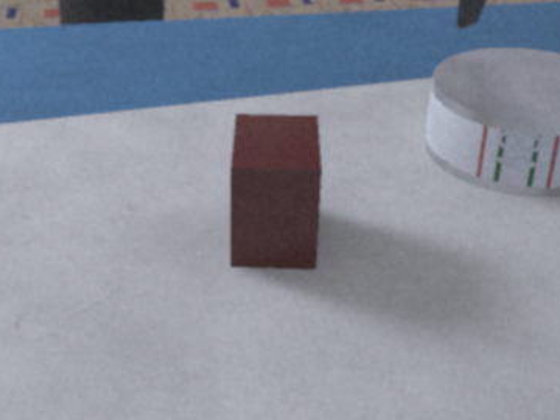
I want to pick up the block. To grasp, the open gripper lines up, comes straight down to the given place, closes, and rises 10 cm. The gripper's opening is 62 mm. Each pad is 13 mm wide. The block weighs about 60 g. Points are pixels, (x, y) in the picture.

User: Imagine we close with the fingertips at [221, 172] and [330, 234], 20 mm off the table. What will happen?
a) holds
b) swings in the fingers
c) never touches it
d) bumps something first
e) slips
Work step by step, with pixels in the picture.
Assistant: Way in: clear.
The fingers overlap it by 24 mm from their tips.
Width at the pads: 48 mm
Once gripped, the pads press on it about 10° from head-on.
Weight: about 60 g
Center of mass: [275, 189], 5 mm horizontally from the middle of where it's gripped
The pads can hold that.
Answer: a
